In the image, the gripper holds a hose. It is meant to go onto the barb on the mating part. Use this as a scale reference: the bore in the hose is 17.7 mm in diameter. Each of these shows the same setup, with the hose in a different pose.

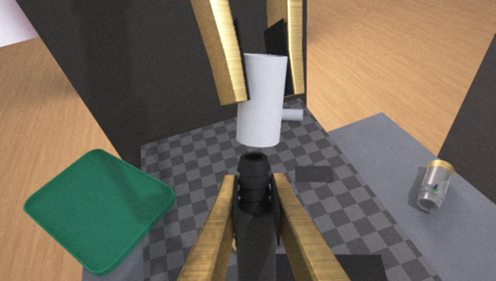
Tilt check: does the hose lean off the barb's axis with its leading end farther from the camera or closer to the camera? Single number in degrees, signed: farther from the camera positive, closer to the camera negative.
0
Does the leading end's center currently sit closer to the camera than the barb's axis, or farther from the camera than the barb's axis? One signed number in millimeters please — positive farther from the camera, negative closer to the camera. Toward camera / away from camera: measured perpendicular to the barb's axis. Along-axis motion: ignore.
0.0
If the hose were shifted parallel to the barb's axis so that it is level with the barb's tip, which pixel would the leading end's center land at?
(257, 156)

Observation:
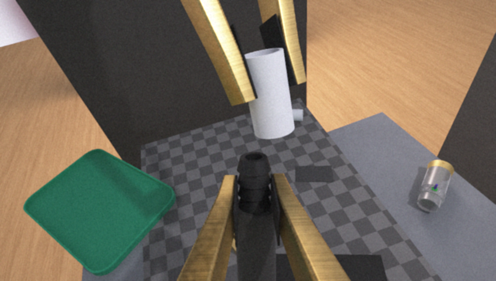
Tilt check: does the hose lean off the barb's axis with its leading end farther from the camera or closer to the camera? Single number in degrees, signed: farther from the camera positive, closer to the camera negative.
+5
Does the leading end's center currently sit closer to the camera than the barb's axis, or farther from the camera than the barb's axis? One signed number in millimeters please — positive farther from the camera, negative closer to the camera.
+11.2
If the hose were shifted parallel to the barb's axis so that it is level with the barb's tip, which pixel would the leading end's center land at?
(274, 148)

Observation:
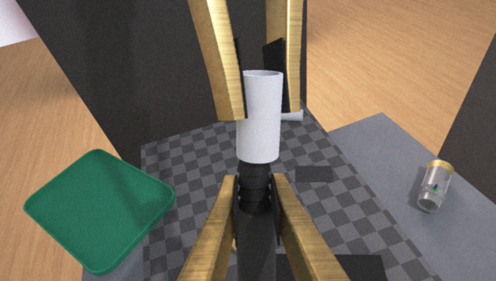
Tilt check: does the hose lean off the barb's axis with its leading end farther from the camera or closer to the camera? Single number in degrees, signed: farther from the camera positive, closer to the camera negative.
+2
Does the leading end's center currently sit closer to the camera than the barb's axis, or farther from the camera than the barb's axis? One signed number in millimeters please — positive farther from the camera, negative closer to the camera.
-0.5
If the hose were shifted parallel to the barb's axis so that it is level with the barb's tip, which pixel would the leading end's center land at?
(257, 157)

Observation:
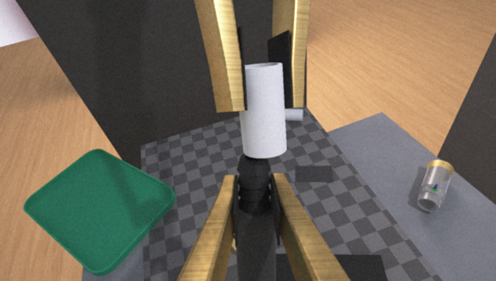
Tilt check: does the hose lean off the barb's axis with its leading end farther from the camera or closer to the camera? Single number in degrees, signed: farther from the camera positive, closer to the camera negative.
0
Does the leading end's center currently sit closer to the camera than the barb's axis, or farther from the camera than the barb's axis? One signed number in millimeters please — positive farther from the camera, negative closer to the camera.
-2.8
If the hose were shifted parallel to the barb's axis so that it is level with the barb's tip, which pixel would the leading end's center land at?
(265, 158)

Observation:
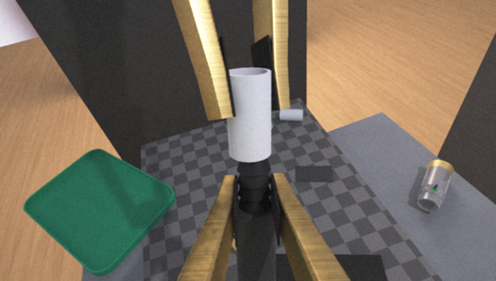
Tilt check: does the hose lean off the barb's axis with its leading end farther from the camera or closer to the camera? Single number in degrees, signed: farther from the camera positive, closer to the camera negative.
+5
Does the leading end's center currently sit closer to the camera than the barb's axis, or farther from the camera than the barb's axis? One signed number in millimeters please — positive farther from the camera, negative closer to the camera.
+0.2
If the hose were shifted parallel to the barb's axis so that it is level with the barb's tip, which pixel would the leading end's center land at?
(250, 156)

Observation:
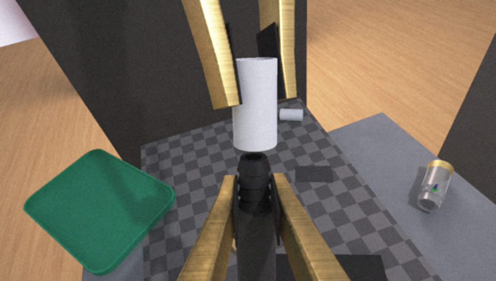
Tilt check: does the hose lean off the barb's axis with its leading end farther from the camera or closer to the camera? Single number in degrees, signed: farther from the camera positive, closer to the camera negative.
0
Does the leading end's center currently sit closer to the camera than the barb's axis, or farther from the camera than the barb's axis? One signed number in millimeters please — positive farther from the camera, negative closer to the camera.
-1.5
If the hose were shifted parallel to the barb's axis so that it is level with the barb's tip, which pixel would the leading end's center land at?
(255, 157)

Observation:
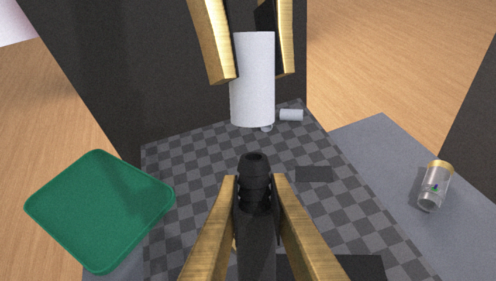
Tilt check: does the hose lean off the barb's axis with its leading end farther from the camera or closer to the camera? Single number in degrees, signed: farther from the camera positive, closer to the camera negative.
0
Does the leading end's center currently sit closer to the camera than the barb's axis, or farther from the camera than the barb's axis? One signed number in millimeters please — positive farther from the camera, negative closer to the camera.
0.0
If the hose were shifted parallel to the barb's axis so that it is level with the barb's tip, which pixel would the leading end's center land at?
(253, 156)

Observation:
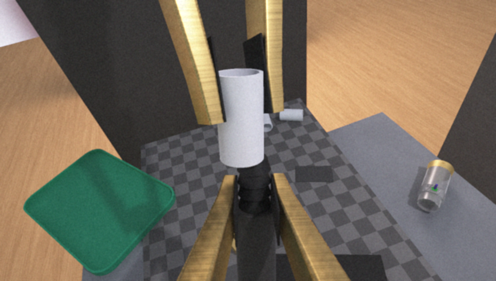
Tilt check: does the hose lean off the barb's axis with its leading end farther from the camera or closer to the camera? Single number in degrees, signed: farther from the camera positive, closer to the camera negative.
+4
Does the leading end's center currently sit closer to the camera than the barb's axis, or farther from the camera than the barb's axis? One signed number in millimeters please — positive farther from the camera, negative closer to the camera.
-6.5
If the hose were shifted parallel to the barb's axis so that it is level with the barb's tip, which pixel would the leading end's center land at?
(242, 162)
